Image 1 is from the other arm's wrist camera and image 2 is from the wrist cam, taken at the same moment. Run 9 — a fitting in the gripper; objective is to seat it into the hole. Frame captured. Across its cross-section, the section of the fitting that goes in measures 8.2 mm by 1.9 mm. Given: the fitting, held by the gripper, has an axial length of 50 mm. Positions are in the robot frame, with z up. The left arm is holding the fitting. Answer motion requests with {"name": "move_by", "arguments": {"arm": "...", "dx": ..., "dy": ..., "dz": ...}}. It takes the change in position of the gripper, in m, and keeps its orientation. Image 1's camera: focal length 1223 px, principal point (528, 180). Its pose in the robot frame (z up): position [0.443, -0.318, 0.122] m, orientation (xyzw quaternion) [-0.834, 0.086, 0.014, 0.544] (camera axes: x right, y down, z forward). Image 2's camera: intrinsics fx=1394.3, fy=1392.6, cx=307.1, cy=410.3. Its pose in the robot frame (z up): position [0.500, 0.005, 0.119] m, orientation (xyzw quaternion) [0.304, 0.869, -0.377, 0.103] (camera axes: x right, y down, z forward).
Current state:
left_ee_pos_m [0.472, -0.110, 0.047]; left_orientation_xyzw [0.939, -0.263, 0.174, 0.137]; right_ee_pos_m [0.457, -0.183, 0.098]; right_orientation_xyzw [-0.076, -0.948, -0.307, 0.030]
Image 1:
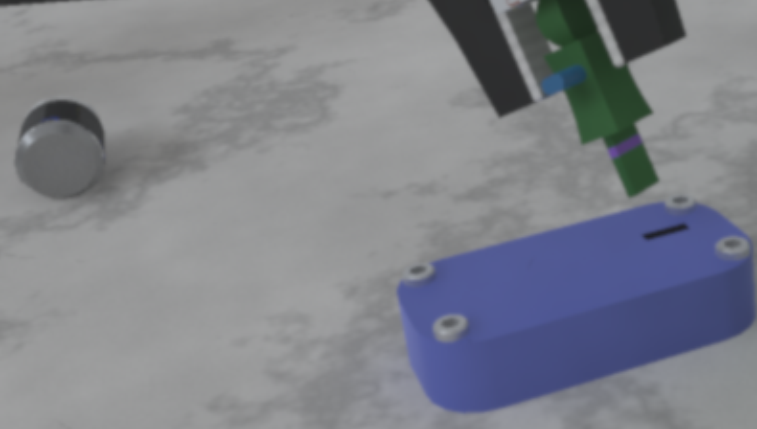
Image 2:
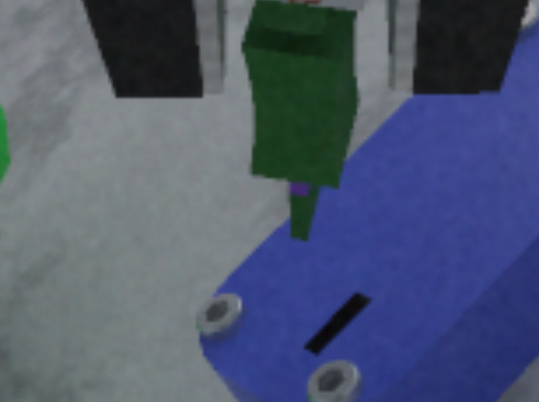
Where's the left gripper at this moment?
[0.472, -0.110, 0.047]
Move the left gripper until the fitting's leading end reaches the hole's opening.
{"name": "move_by", "arguments": {"arm": "left", "dx": 0.004, "dy": 0.005, "dz": -0.012}}
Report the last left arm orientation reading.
[0.939, -0.263, 0.174, 0.137]
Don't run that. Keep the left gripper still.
{"name": "move_by", "arguments": {"arm": "left", "dx": 0.000, "dy": 0.000, "dz": 0.000}}
